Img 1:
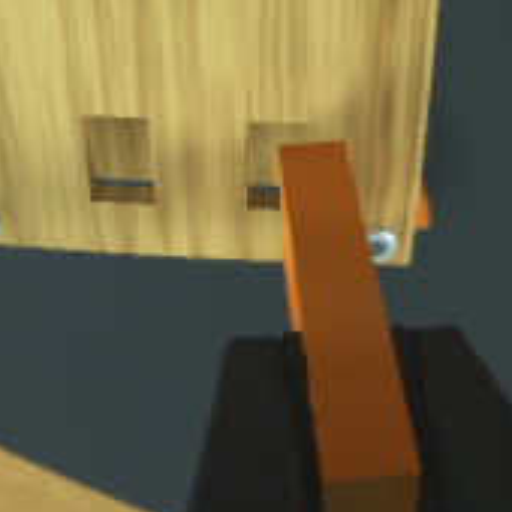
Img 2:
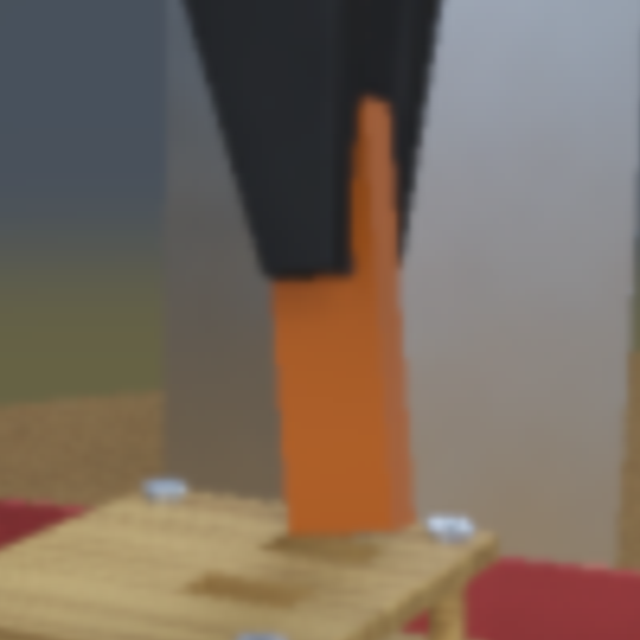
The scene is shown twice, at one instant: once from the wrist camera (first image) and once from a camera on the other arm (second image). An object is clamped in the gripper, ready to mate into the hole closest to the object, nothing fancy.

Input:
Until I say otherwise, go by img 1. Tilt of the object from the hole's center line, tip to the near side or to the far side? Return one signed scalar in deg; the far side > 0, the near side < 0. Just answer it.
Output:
+9
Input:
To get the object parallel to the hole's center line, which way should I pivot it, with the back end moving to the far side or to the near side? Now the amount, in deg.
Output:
9 deg to the far side
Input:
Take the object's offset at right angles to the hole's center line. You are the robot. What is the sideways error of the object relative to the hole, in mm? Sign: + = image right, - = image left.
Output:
+4.4 mm
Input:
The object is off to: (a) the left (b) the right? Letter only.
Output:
b
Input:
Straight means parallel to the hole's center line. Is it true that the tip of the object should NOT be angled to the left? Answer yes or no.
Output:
yes
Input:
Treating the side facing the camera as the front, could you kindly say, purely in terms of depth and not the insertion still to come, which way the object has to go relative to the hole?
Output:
Toward the front
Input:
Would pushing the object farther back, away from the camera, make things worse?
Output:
Yes
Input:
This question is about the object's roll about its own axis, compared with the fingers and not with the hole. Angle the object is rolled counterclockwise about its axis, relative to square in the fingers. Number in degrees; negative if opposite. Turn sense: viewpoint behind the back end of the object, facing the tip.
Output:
+2
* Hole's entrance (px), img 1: (280, 168)
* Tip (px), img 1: (312, 190)
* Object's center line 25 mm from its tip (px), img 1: (332, 309)
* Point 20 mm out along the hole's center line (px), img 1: (271, 276)
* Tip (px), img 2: (352, 529)
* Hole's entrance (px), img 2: (323, 548)
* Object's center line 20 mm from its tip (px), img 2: (342, 382)
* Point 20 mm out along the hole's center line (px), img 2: (326, 402)
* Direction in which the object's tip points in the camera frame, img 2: [0.07, 0.99, 0.11]
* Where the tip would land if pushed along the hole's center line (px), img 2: (351, 542)
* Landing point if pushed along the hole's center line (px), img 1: (312, 181)
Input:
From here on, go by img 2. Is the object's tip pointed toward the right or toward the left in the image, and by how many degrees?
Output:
Toward the right, 5°
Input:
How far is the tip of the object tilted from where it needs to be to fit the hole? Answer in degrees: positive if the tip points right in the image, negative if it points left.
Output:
+5°
